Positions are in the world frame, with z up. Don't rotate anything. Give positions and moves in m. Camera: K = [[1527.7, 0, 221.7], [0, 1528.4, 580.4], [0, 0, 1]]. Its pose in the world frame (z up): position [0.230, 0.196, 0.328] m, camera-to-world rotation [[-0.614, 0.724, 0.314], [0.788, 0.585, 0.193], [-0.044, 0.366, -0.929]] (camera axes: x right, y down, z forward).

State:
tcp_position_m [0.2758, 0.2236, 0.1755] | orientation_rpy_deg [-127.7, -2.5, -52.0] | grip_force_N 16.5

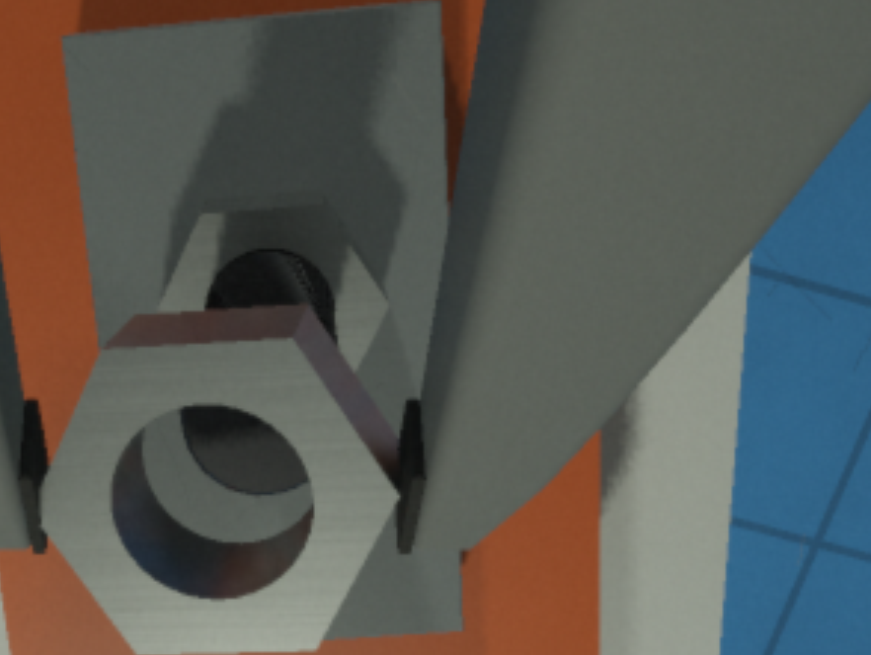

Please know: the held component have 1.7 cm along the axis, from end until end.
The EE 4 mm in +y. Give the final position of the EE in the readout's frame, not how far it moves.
[0.2758, 0.2276, 0.1755]

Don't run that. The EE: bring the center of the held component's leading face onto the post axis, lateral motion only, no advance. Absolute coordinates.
[0.2741, 0.2257, 0.1755]

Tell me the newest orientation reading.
[-127.7, -2.5, -52.0]
